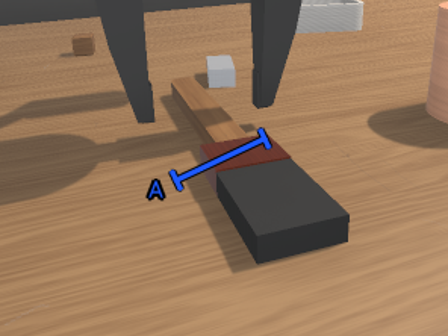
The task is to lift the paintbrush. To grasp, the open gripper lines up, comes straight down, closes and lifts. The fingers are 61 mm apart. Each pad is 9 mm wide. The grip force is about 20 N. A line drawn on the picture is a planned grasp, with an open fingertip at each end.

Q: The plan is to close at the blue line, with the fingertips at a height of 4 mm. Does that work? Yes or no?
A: Yes
